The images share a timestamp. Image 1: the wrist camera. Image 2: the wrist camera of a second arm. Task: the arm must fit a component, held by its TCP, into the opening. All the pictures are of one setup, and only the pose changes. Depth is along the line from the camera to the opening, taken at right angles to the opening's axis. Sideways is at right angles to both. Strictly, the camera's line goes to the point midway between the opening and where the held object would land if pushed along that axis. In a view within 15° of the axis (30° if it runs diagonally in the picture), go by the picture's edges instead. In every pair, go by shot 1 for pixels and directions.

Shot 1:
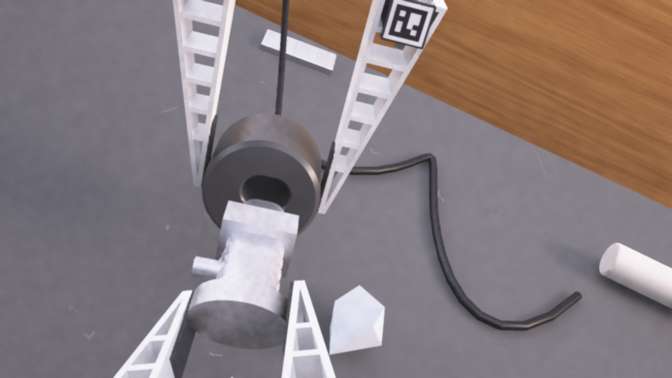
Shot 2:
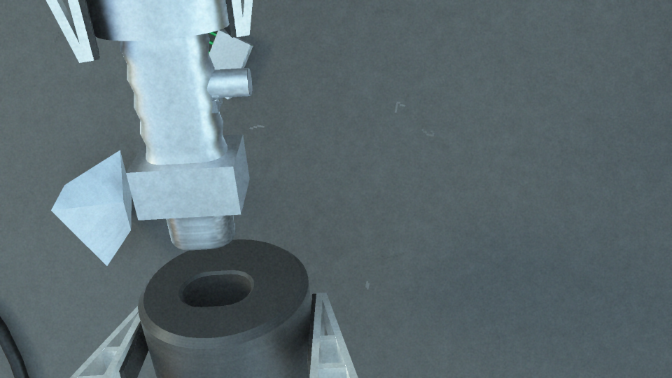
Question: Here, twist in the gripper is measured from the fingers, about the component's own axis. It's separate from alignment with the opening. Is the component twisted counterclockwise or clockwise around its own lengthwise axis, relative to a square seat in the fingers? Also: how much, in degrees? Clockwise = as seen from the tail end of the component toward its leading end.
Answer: Clockwise, 20°
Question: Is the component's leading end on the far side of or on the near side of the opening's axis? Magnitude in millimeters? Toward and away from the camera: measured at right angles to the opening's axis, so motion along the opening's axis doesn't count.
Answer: Near side, 0.7 mm
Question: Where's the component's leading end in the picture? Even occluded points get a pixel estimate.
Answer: (262, 213)
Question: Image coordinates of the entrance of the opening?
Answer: (265, 194)
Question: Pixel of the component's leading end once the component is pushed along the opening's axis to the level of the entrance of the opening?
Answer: (266, 192)
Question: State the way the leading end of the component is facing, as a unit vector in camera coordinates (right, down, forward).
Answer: [0.00, -0.44, 0.90]
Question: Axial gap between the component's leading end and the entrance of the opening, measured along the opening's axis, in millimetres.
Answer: 18.6 mm

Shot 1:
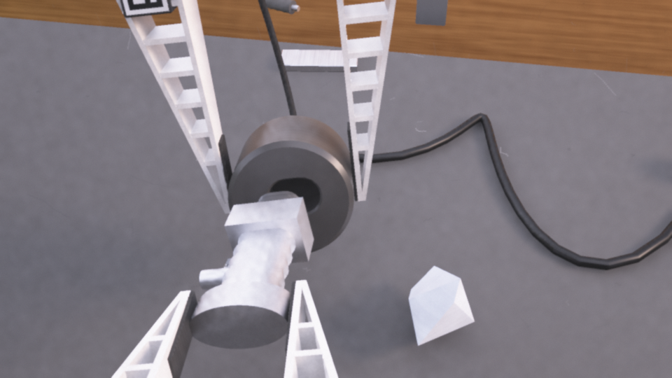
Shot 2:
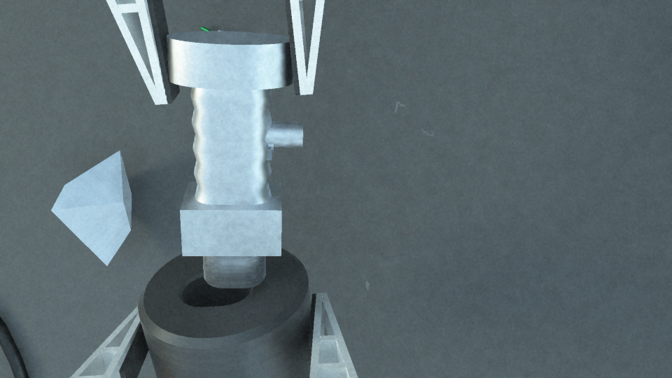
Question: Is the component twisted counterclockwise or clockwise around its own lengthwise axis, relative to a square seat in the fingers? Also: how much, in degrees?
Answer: Counterclockwise, 5°
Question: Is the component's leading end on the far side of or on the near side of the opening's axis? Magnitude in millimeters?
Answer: Far side, 3.1 mm
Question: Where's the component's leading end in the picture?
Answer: (280, 204)
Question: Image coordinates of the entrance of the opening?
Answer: (294, 197)
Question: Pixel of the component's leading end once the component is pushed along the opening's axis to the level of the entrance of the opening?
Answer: (280, 202)
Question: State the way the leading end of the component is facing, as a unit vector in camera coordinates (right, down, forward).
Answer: [0.11, -0.51, 0.85]
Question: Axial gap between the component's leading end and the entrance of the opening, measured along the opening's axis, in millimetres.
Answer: 2.4 mm

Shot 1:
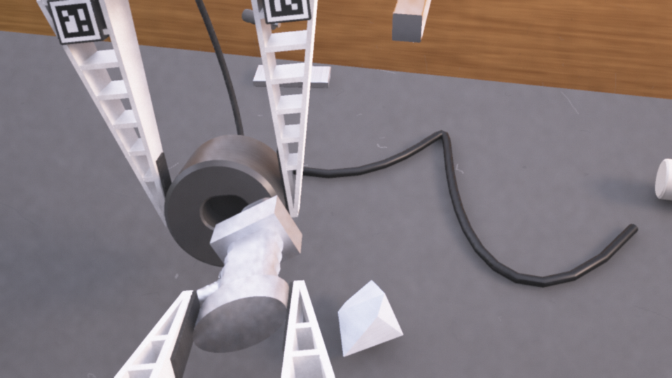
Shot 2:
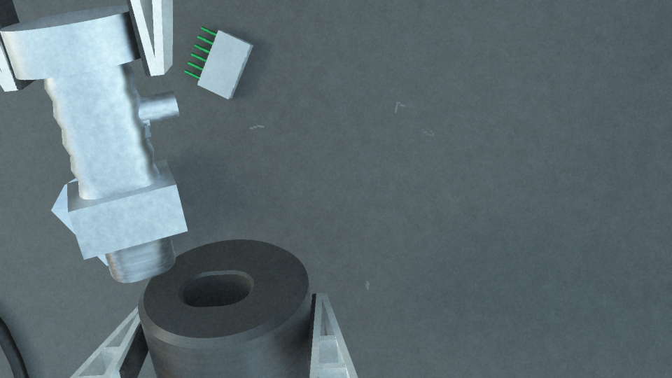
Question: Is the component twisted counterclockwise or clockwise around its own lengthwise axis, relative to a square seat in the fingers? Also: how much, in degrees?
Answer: Counterclockwise, 22°
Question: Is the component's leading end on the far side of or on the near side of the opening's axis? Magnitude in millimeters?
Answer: Near side, 12.1 mm
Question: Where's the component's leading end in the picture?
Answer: (262, 213)
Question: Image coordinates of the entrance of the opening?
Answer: (225, 213)
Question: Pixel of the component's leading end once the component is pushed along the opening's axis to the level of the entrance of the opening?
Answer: (266, 201)
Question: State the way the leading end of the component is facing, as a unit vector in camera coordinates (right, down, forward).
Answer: [0.00, -0.44, 0.90]
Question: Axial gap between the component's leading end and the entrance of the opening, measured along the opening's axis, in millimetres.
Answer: 11.6 mm

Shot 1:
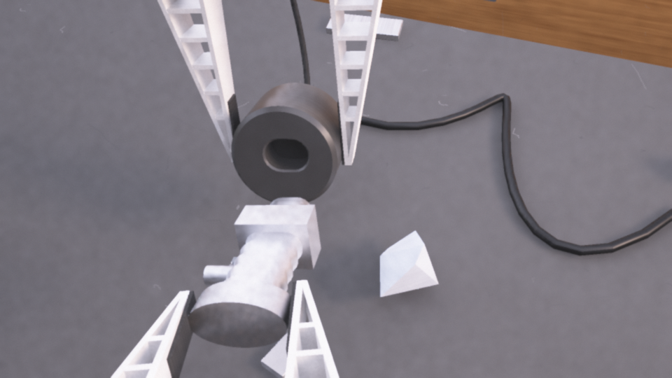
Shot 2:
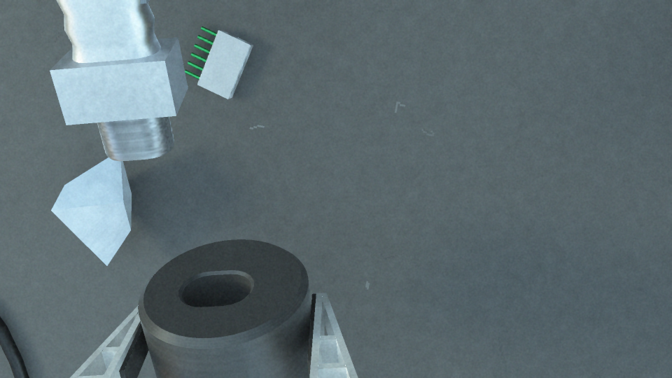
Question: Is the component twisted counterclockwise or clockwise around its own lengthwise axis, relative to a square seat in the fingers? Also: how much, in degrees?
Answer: 0°
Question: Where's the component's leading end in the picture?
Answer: (291, 210)
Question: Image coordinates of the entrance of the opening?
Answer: (286, 155)
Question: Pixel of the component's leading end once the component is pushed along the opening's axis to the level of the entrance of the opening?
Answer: (315, 162)
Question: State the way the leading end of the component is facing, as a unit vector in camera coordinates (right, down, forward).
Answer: [0.17, -0.46, 0.87]
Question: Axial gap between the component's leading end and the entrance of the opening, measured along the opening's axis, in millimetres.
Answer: 45.2 mm
